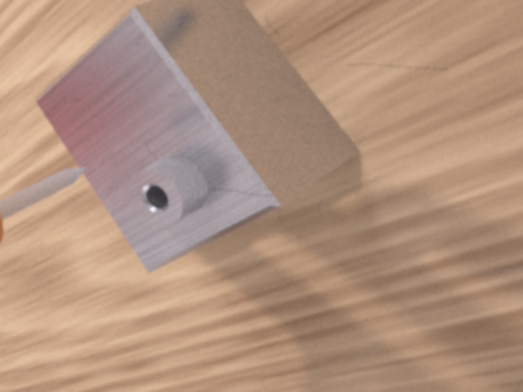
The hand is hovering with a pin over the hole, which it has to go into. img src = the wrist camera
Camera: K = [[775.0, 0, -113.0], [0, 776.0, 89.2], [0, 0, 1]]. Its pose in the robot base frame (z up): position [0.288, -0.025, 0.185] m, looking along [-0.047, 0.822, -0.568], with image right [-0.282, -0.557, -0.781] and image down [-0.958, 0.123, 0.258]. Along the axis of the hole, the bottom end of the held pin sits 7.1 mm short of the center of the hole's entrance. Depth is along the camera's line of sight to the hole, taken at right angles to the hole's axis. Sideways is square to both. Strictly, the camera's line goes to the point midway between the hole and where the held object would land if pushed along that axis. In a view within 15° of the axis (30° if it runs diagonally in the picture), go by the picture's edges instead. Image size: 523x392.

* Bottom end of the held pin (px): (84, 168)
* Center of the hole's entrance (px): (155, 198)
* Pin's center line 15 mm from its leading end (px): (40, 191)
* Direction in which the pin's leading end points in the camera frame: [0.78, -0.26, 0.57]
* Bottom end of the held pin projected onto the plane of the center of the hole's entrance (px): (104, 159)
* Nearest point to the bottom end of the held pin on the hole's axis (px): (135, 209)
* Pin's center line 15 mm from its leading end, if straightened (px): (40, 191)

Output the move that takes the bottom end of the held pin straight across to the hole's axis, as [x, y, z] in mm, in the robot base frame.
[-9.6, -10.9, 0.0]

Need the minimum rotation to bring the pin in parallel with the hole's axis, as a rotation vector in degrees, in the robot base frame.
[0, 0, 0]

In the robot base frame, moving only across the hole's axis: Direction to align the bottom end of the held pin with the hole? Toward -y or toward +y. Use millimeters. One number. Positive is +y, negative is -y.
-10.9

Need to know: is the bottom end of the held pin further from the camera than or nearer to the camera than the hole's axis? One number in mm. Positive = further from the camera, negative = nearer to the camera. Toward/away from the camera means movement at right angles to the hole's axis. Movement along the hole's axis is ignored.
6.8

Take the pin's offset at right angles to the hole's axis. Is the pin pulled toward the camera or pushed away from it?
pushed
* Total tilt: 0°
